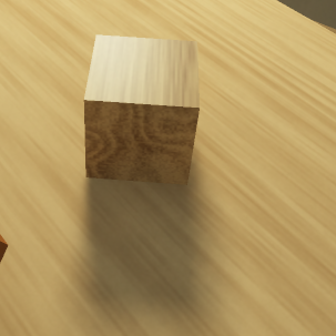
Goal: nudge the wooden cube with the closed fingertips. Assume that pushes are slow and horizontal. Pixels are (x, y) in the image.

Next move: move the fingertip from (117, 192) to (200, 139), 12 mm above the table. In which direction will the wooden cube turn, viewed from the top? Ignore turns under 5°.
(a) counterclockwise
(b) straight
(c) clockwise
a
